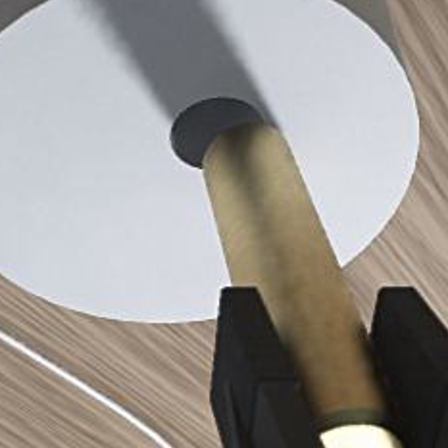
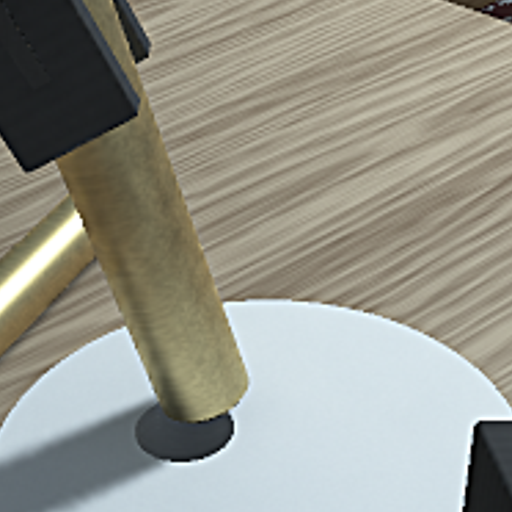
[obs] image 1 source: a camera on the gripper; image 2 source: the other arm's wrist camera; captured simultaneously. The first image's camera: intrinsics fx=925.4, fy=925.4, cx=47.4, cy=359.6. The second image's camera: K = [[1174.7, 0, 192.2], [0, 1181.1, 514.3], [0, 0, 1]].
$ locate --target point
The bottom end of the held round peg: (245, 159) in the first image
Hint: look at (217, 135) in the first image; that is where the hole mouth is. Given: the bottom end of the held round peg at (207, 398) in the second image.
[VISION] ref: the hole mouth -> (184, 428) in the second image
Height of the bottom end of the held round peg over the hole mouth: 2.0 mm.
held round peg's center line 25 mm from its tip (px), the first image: (268, 227)
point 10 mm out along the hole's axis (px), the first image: (220, 171)
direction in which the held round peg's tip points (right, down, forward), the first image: [0.00, -0.65, 0.76]
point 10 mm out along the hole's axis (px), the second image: (180, 385)
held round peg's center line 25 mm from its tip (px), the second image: (163, 286)
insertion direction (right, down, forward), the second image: [0.07, 0.72, 0.69]
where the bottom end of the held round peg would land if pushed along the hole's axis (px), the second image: (208, 407)
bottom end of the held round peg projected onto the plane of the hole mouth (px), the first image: (244, 152)
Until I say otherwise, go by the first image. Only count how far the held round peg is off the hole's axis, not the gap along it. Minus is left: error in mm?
4.9 mm
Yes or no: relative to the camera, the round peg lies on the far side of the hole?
Yes
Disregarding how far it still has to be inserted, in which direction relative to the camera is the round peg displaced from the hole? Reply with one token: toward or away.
away
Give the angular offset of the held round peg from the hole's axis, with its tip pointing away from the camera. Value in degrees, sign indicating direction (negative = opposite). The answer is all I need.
13.9
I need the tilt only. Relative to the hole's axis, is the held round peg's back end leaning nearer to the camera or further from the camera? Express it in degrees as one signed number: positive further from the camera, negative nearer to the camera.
-13.9
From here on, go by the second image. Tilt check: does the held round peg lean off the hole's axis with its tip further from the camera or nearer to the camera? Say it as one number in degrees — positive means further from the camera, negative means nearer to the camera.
-4.1
